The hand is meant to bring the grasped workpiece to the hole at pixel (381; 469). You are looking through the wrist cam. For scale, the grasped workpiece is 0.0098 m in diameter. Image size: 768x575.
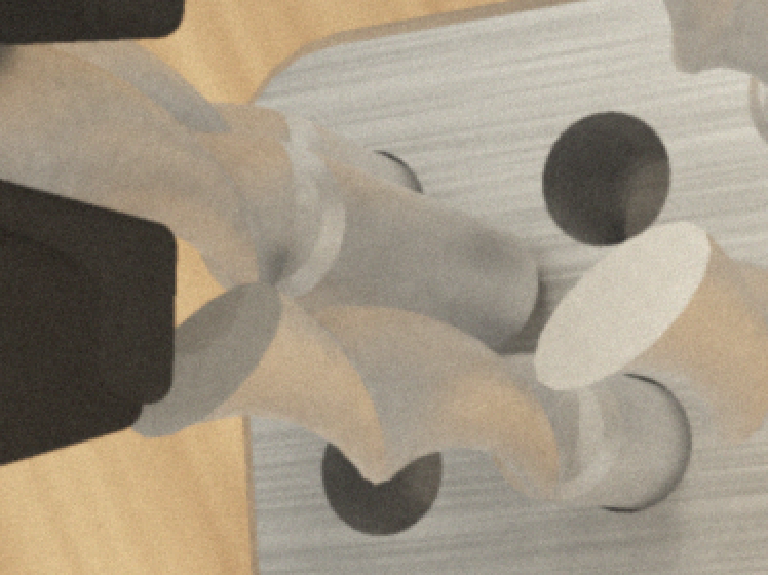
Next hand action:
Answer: Tilt the grasped workpiece's rear end 2.4° away from the viewer, pivoting on its leading end. Shift the grasped workpiece 15.6 mm toward the bottom of the picture and 5.7 mm away from the viewer. Then guide it straight in.

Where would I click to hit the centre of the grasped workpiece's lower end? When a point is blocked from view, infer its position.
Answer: (482, 286)

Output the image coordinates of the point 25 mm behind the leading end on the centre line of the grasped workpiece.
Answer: (338, 243)

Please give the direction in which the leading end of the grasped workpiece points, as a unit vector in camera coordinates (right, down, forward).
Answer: [0.26, 0.04, 0.96]

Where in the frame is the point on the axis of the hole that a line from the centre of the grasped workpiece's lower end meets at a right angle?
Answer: (371, 468)

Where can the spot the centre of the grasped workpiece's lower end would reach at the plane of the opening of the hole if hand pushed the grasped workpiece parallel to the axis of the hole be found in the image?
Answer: (490, 290)
